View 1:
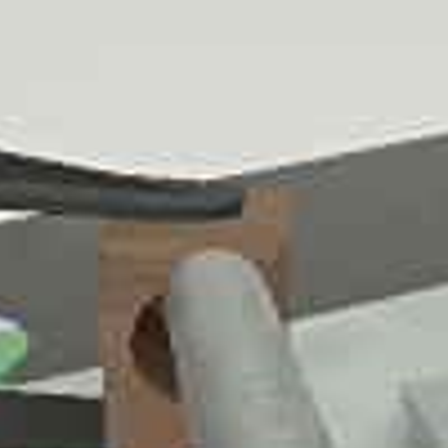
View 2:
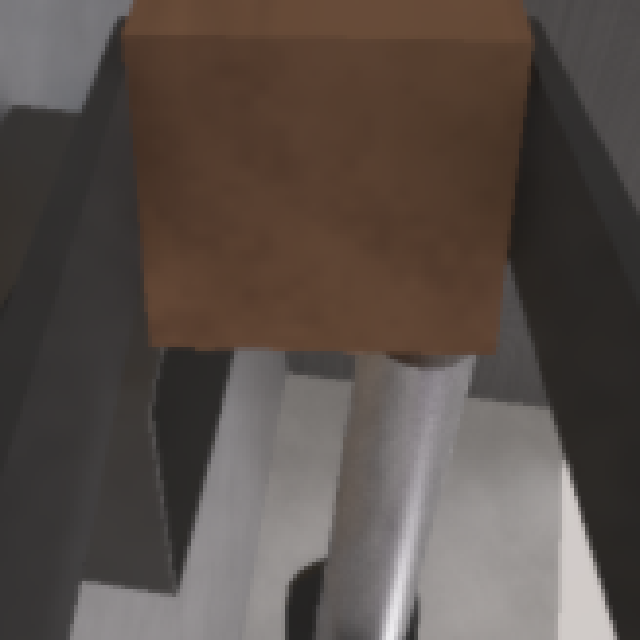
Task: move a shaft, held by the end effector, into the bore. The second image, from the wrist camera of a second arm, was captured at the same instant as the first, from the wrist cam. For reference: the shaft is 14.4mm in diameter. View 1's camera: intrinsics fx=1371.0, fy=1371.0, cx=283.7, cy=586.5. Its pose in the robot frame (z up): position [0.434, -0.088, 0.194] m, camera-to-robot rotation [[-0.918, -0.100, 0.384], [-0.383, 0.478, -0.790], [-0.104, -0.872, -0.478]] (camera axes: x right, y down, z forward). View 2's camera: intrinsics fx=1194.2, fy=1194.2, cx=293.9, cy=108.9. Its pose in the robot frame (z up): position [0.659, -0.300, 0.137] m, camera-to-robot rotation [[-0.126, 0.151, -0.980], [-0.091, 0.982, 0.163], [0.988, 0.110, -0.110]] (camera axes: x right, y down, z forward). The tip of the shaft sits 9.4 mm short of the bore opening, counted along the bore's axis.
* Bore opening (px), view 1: (192, 346)
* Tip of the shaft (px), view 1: (215, 300)
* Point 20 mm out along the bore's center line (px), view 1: (185, 389)
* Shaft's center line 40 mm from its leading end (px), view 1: (251, 415)
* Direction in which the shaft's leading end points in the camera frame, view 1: [-0.15, -0.50, 0.85]
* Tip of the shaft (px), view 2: (422, 320)
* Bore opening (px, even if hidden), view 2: (347, 279)
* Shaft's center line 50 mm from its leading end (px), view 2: (378, 539)
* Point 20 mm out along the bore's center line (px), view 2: (343, 404)
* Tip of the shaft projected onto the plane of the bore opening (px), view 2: (426, 259)
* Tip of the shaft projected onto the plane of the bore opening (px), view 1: (217, 284)

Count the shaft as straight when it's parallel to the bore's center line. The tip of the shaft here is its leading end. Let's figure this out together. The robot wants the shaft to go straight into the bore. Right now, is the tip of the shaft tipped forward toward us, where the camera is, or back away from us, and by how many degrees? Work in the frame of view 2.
Forward toward us, 8 degrees.

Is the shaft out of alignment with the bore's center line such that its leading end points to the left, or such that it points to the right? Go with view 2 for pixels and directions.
Right

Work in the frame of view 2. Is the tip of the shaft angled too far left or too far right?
Too far right

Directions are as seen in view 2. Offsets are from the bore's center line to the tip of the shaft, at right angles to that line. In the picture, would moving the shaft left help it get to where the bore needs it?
Yes

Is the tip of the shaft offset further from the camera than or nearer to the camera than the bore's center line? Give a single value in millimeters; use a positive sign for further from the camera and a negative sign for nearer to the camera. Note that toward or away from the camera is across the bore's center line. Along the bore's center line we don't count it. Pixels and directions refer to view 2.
4.3

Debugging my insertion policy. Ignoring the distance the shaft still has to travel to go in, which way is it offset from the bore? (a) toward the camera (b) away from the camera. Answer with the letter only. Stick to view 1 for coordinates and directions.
a
